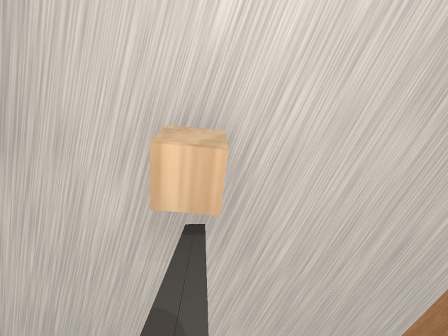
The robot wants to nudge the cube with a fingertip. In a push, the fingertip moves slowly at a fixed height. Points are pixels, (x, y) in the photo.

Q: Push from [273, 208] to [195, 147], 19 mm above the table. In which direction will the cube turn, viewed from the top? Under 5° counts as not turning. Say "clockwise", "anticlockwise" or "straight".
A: anticlockwise
